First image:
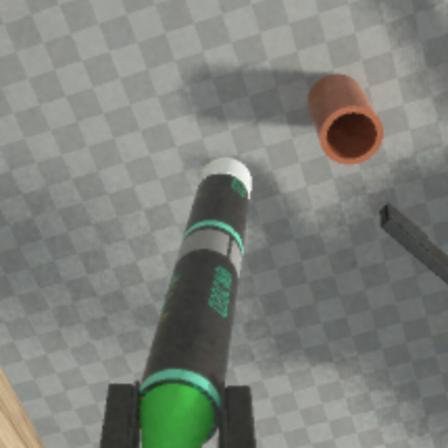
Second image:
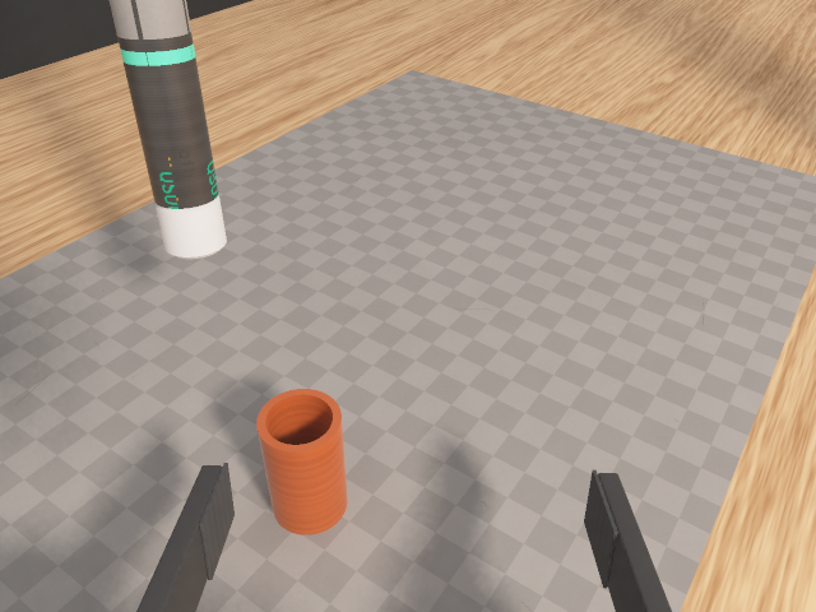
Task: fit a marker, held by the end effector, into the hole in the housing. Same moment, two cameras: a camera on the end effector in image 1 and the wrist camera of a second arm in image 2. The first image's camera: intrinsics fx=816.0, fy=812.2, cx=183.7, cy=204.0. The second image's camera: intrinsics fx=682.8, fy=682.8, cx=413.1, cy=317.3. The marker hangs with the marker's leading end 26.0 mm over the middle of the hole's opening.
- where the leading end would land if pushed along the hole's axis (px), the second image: (215, 332)
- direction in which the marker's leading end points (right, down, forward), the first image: [0.12, -0.39, 0.91]
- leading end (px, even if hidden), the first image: (226, 180)
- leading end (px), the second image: (196, 247)
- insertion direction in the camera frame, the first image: [0.01, -0.45, 0.89]
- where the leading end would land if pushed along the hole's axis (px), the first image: (223, 143)
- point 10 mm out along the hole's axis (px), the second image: (295, 387)
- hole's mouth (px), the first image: (351, 136)
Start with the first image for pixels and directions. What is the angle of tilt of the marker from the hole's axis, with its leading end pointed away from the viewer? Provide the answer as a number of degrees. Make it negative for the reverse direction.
5
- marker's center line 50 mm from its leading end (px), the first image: (208, 265)
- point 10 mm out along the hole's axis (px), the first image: (357, 149)
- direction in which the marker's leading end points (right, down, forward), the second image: [0.01, 0.84, 0.54]
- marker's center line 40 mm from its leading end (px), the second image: (161, 66)
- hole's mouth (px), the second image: (299, 418)
